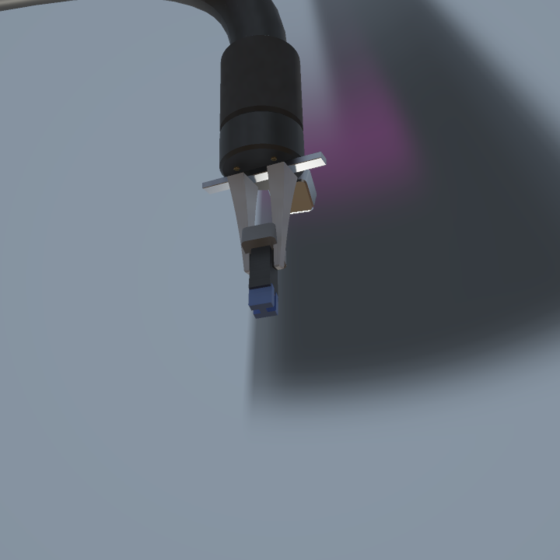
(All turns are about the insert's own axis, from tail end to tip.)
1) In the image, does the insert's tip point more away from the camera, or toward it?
toward

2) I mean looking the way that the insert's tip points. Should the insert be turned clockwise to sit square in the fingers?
yes
